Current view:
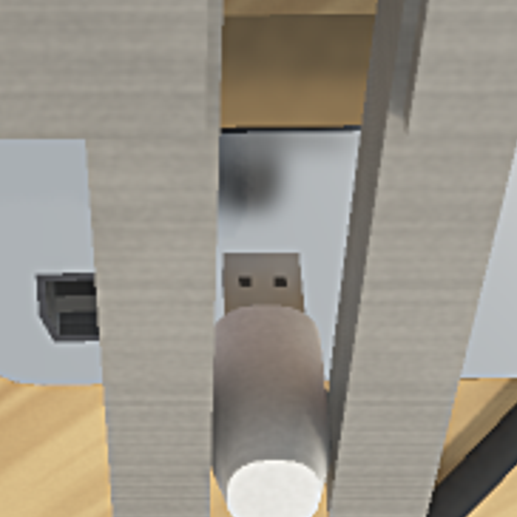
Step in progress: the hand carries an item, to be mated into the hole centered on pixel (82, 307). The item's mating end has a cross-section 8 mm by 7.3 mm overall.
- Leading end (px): (259, 279)
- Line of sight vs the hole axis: 35.1°
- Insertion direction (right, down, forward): [-0.03, -0.63, 0.78]
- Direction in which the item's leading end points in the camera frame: [0.00, -0.63, 0.77]
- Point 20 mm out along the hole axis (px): (78, 418)
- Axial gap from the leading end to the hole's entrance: 9 mm
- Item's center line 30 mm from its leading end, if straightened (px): (280, 464)
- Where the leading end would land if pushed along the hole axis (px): (254, 232)
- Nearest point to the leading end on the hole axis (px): (81, 357)

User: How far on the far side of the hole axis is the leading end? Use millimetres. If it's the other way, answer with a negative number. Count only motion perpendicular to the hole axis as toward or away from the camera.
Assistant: -9

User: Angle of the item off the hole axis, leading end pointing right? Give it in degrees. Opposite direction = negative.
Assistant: 1.5

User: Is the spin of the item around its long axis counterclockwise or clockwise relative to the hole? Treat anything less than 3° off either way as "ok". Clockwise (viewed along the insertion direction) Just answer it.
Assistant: ok
